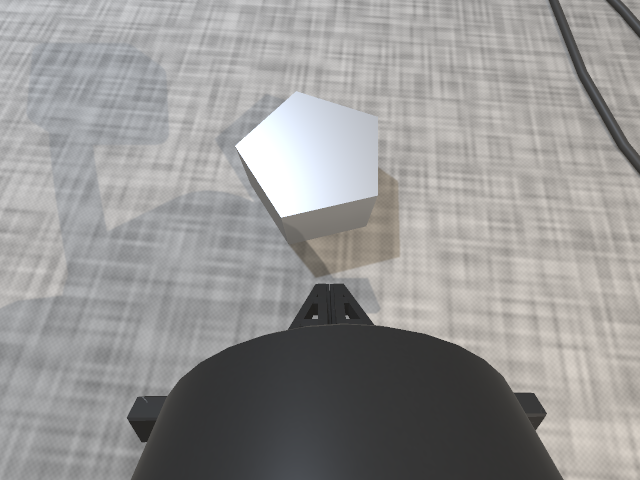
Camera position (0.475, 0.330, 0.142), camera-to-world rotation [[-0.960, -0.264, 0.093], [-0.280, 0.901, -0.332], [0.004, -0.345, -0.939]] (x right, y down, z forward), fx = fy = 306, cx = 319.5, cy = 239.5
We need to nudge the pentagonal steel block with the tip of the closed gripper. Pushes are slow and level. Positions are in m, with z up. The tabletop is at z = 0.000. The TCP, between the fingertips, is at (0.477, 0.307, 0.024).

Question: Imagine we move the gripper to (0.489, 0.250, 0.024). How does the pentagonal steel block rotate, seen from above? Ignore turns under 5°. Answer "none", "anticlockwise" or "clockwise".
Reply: anticlockwise
